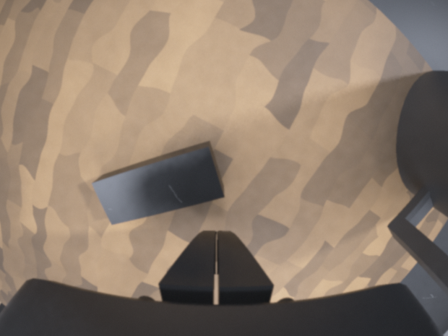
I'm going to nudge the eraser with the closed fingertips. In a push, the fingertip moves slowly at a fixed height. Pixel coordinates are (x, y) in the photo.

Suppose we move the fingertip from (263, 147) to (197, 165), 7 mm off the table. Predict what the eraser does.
It slides along with almost no turn.
